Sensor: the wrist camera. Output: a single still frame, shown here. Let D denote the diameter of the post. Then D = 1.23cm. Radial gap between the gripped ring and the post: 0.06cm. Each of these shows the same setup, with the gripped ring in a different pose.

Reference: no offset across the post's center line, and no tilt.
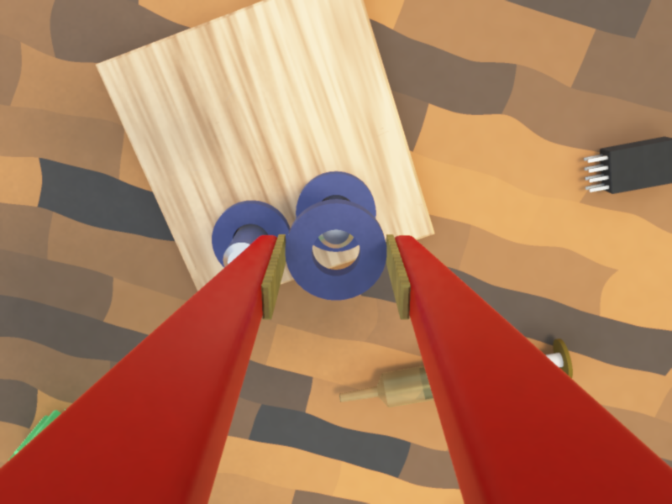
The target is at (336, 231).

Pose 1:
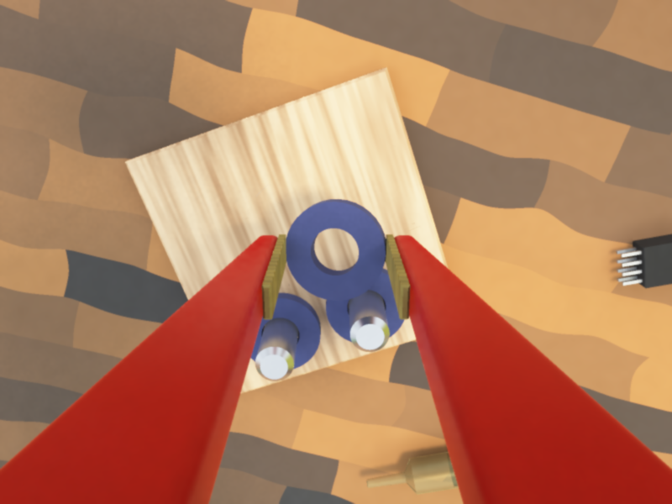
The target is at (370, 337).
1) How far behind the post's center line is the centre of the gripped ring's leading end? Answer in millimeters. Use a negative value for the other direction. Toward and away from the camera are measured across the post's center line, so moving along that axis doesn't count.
-31.1
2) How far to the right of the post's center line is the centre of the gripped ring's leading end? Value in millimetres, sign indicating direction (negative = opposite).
-7.5
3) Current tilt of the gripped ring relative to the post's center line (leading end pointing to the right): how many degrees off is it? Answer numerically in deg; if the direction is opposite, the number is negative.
9
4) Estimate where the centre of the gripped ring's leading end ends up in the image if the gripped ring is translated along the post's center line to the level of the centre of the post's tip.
(337, 242)

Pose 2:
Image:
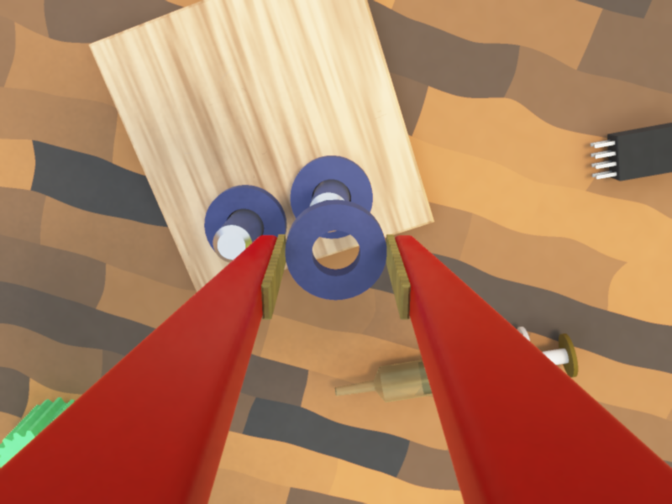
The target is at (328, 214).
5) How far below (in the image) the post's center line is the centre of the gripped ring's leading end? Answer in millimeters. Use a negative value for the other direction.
6.7
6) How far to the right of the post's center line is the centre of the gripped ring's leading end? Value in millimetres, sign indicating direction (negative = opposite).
2.6
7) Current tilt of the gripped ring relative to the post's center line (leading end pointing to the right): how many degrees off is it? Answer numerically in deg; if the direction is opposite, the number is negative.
-3
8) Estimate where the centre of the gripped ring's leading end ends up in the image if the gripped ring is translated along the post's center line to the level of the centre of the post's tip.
(337, 235)

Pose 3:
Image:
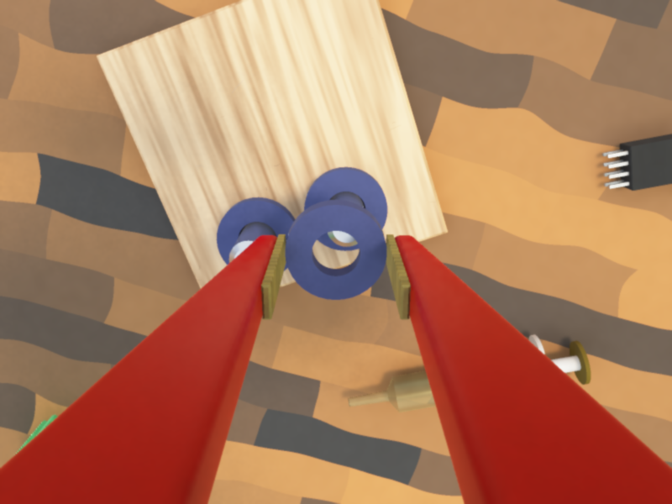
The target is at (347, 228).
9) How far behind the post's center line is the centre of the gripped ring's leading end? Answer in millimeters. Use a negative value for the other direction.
2.6
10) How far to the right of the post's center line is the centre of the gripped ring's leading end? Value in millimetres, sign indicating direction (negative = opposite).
-3.4
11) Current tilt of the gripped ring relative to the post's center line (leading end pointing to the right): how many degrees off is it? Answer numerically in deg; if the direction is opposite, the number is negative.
0
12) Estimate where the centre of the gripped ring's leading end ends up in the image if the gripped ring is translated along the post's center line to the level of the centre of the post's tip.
(336, 237)

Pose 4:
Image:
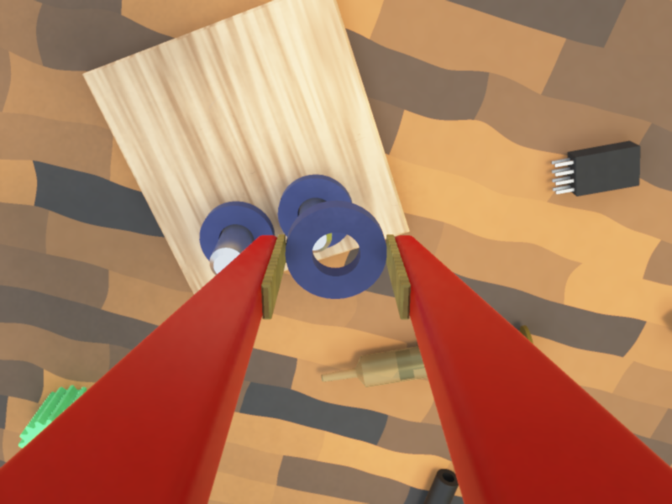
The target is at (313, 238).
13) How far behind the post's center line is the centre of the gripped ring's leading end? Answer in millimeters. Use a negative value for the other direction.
-9.5
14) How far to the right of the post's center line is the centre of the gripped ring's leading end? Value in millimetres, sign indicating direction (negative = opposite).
6.9
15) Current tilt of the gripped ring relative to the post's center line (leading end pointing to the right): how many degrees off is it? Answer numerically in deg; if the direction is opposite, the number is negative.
-2
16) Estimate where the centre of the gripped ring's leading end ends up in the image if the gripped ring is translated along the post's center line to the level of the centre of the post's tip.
(335, 212)
